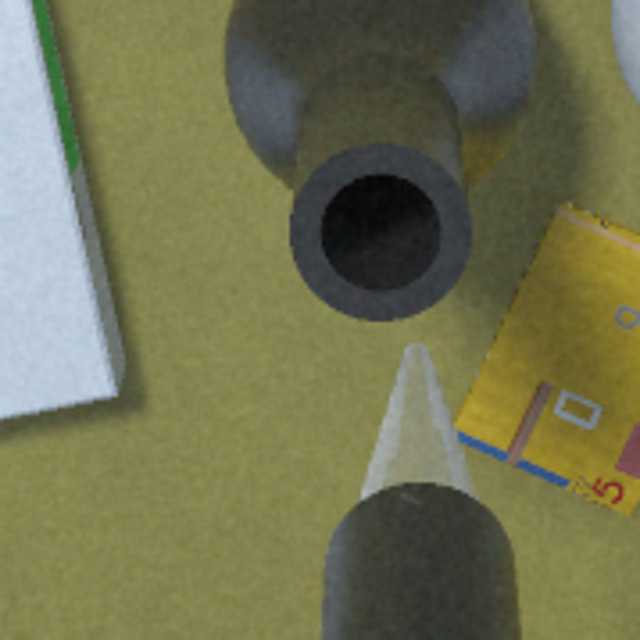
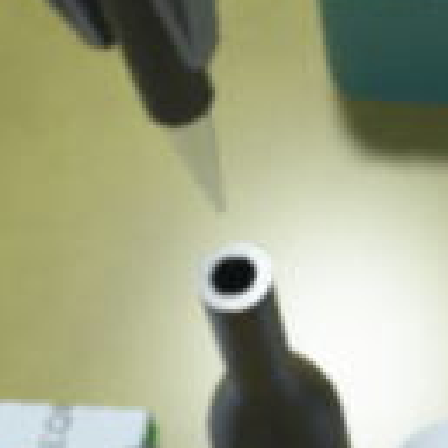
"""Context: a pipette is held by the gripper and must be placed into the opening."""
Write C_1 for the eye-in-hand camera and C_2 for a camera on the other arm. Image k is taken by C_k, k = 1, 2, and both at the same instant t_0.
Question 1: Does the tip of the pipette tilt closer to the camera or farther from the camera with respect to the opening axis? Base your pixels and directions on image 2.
farther
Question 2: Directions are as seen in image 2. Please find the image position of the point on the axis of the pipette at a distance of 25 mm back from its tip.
(192, 134)
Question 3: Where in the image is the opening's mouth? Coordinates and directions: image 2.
(233, 275)
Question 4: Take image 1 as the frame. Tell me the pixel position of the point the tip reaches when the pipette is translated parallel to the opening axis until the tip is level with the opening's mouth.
(412, 251)
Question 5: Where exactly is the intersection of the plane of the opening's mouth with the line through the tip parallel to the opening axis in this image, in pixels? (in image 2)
(242, 285)
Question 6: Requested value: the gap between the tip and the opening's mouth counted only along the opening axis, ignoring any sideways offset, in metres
0.0275
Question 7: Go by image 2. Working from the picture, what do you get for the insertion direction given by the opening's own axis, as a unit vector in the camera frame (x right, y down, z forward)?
[0.05, 0.65, 0.76]
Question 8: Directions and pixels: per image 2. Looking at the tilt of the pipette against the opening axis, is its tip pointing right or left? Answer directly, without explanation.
right
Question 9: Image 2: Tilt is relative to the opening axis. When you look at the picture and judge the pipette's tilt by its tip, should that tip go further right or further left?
The tip should go further left.
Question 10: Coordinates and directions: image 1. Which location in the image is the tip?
(416, 355)
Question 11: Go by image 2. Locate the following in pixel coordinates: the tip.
(220, 209)
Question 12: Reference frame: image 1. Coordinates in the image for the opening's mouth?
(380, 232)
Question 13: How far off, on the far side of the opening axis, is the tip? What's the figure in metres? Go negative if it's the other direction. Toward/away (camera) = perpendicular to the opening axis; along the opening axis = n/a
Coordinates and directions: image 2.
-0.0028
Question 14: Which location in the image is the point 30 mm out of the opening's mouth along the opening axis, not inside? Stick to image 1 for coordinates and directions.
(381, 344)
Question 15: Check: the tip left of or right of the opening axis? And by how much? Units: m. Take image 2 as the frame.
0.0012 m right
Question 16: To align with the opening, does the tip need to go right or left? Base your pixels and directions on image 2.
left
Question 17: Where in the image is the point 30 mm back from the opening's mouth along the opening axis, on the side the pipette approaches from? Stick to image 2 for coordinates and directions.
(208, 191)
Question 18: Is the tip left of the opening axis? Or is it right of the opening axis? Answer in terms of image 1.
right
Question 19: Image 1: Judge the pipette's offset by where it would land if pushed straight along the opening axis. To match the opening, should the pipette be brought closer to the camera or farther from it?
Closer
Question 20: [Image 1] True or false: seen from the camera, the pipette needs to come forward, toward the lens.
True
